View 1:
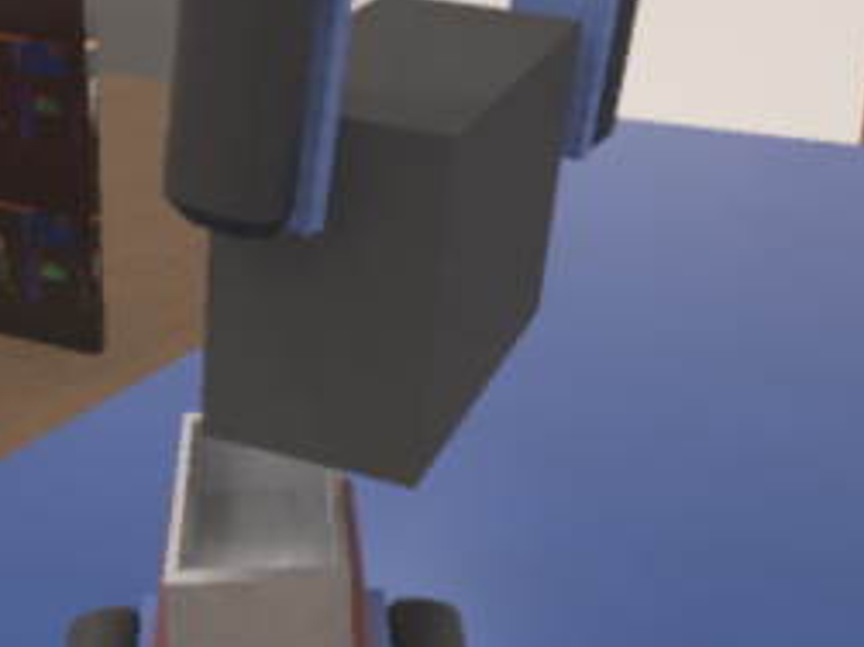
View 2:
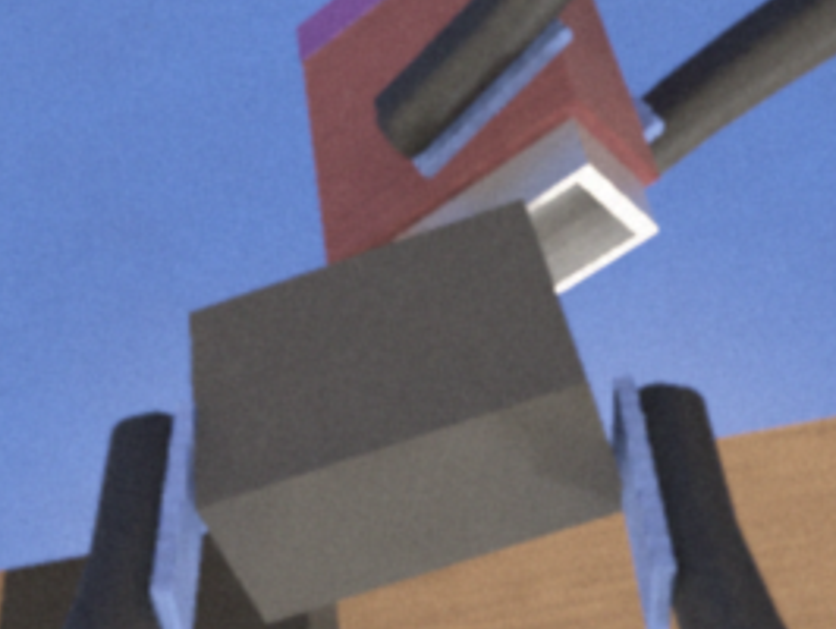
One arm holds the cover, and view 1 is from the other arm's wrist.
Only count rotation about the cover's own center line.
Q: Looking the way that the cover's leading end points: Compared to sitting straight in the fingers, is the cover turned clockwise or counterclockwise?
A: counterclockwise

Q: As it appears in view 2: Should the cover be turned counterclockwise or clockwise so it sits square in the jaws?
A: clockwise

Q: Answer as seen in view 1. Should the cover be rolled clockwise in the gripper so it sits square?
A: yes

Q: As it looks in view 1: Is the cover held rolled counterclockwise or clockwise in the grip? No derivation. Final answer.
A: counterclockwise
